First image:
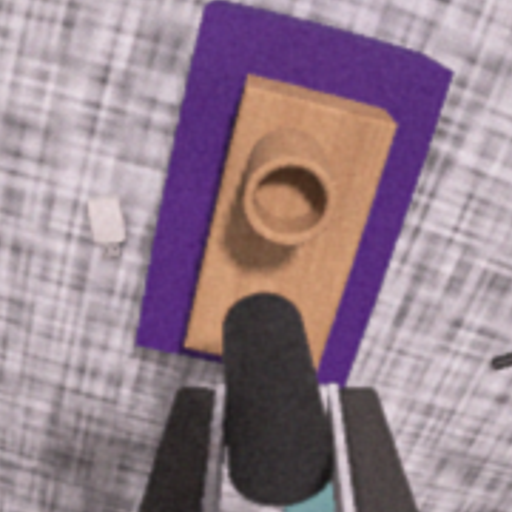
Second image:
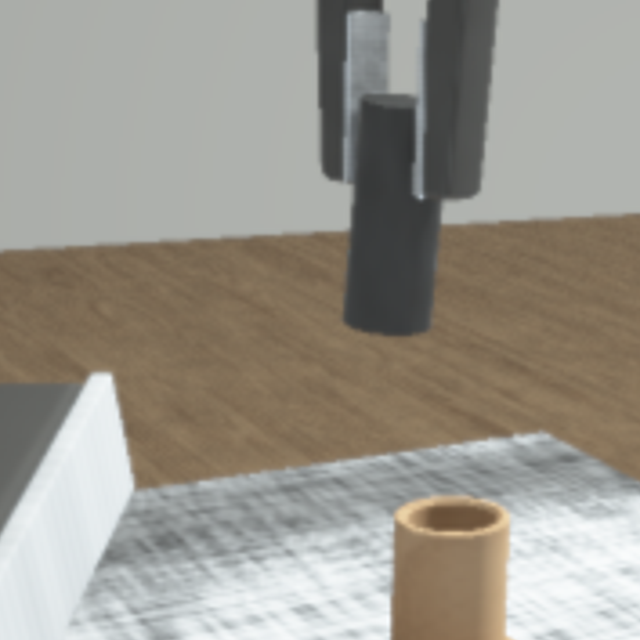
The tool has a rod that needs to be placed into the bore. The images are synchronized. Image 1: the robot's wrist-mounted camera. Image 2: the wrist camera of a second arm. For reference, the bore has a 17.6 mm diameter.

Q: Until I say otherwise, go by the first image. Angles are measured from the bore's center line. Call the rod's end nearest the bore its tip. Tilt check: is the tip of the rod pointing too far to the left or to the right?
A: left
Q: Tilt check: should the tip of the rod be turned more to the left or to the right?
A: right
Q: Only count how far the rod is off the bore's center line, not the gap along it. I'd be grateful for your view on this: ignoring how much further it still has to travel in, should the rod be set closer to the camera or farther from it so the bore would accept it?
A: closer
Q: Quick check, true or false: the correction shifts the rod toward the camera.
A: True
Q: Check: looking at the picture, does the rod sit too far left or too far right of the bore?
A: Too far left
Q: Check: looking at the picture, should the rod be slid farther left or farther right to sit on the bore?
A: Farther right
